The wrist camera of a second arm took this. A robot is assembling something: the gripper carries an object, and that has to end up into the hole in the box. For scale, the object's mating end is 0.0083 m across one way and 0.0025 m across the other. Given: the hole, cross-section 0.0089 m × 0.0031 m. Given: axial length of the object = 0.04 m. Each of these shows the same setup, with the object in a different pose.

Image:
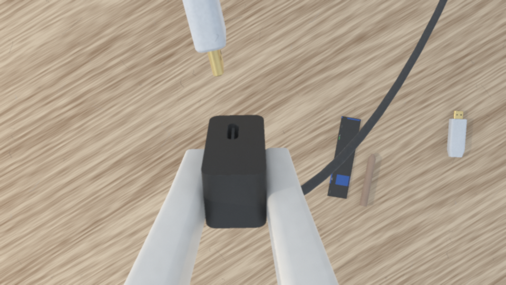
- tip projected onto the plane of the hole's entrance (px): [223, 146]
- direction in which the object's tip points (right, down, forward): [0.19, 0.84, 0.50]

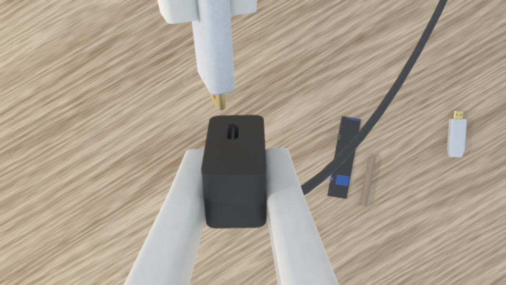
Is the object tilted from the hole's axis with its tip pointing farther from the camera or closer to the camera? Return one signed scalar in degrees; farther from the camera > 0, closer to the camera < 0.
10
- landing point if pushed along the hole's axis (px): [219, 124]
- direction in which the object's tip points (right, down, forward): [0.03, 0.76, 0.65]

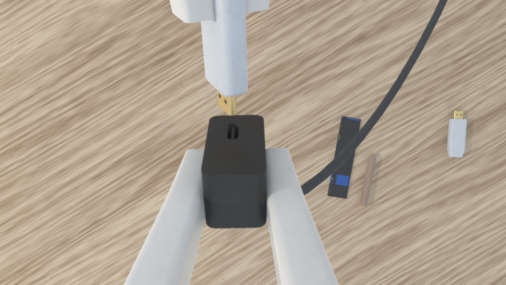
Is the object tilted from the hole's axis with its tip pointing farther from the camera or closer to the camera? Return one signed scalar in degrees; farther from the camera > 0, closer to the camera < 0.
2
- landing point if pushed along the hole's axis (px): [228, 133]
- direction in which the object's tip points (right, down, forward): [0.02, 0.84, 0.54]
